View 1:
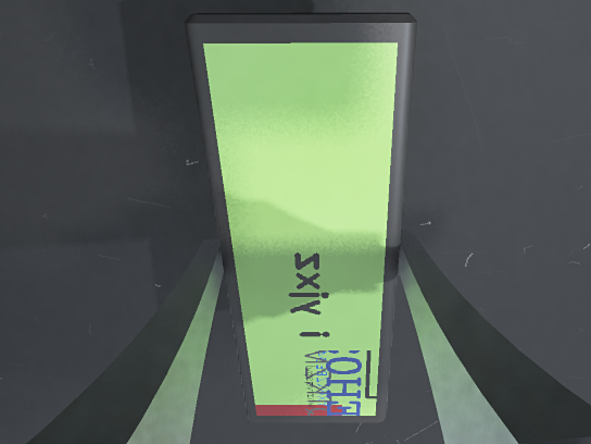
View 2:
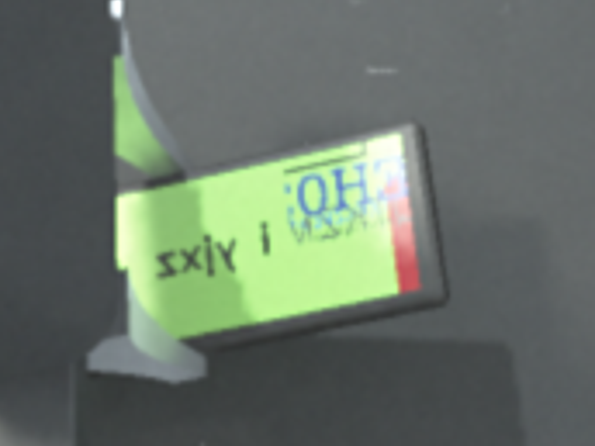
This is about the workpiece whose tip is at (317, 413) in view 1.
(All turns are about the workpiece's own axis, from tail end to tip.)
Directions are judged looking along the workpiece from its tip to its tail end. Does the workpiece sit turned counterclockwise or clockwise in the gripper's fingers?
counterclockwise
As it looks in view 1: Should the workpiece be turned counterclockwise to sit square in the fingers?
yes
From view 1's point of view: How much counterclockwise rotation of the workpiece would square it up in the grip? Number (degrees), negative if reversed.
5
